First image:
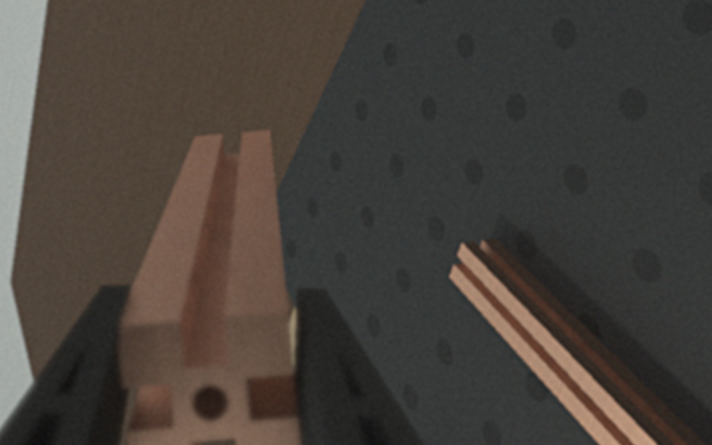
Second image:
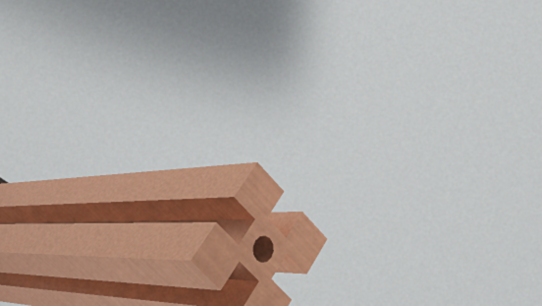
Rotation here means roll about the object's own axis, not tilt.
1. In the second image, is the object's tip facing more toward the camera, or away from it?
toward

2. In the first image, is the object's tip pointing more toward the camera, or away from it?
away

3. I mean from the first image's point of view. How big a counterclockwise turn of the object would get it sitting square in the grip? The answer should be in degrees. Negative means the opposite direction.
-6.9
